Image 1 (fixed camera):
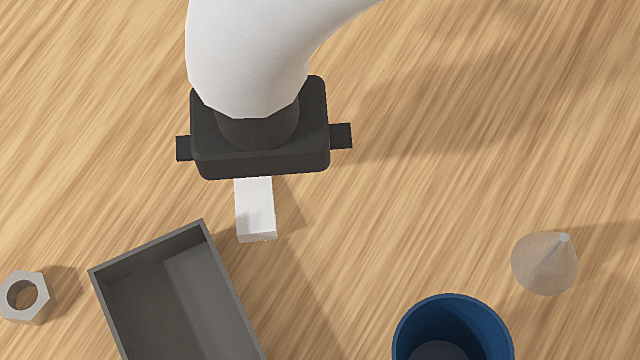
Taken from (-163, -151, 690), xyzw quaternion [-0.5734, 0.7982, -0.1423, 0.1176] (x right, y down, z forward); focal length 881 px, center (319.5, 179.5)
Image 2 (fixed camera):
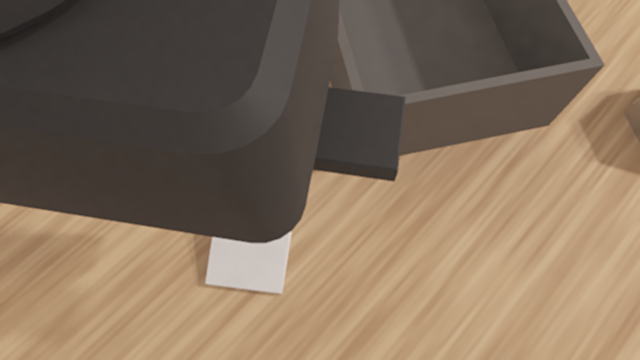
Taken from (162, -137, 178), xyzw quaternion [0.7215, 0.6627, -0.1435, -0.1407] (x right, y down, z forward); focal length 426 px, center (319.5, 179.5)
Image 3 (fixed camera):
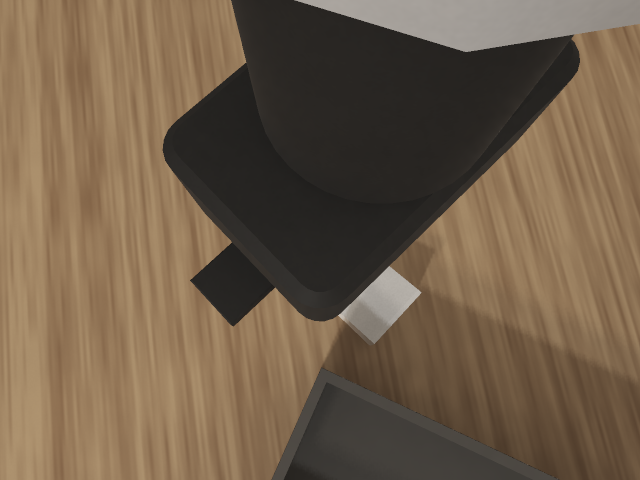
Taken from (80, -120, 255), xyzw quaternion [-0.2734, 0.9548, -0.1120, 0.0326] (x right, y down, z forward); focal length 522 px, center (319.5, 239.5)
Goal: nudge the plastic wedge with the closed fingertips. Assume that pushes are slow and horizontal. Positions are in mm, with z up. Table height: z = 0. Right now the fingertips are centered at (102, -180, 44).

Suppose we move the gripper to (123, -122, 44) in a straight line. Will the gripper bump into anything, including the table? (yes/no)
no
